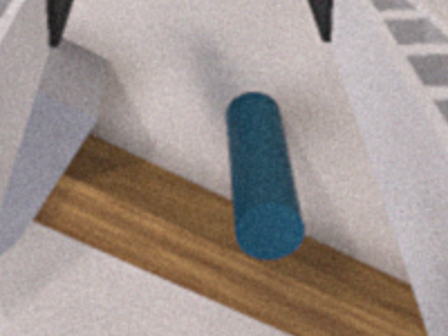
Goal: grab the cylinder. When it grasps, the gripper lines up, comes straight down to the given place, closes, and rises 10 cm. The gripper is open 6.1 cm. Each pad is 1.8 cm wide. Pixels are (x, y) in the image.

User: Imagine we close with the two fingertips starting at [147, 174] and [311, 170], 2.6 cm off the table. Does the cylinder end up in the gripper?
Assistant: Yes.
